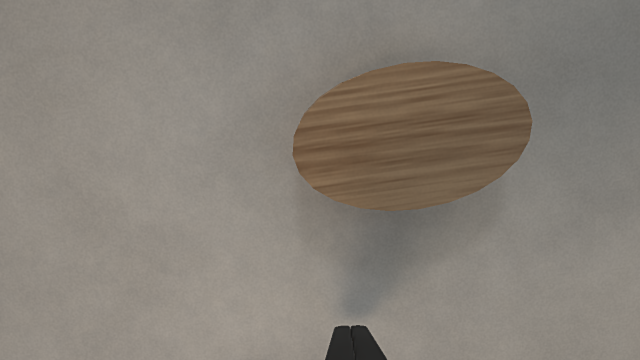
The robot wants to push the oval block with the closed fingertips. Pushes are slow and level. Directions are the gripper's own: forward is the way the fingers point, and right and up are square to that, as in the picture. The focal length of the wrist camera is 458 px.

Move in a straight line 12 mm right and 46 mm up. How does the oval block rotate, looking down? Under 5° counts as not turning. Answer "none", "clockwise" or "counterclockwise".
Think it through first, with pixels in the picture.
The push goes from (350, 333) to (393, 176).
In the picture, it goes mostly up.
The center of mass is at (405, 135).
The push's line passes through the center of mass.
Pushing up, through the center of mass, slides it with almost no turn.
Answer: none
